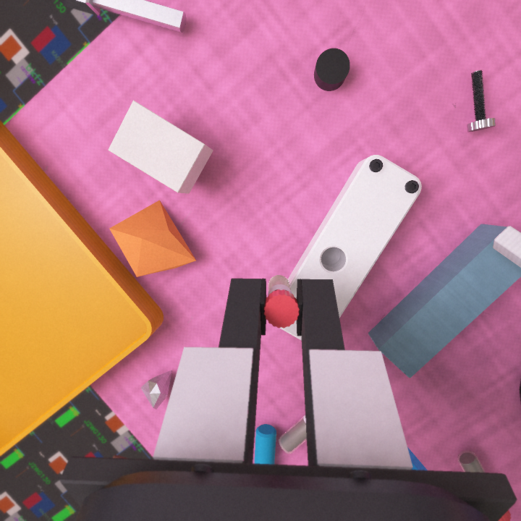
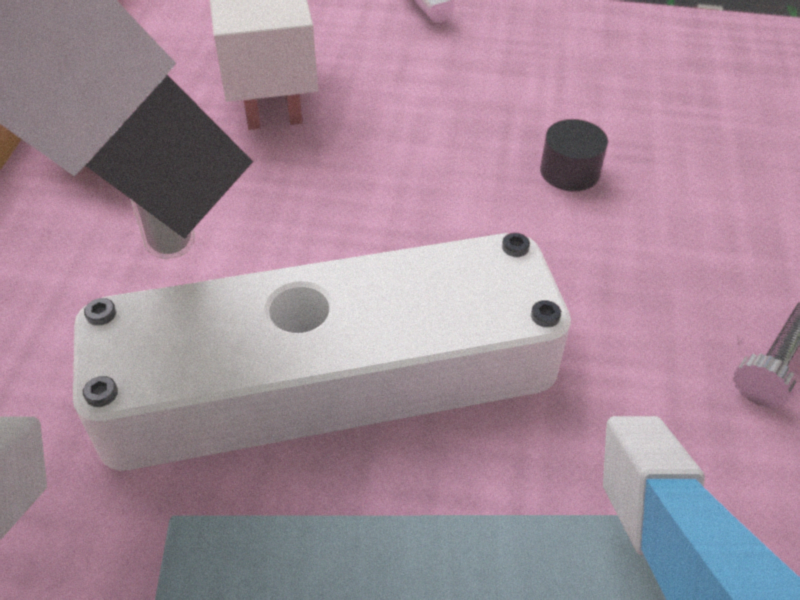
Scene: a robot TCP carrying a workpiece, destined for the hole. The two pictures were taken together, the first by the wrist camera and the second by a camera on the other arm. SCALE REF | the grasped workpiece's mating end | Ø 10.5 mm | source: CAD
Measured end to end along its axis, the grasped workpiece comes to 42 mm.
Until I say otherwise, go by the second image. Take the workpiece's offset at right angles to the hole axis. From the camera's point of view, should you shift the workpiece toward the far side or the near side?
The near side
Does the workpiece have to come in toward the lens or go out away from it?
in
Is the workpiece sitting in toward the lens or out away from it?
out
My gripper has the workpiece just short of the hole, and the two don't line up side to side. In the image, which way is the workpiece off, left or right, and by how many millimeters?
Left, 23 mm
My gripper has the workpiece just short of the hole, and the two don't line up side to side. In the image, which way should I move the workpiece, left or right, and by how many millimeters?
Right, 23 mm
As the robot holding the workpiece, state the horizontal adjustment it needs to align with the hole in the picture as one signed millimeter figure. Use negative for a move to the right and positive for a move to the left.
-23 mm
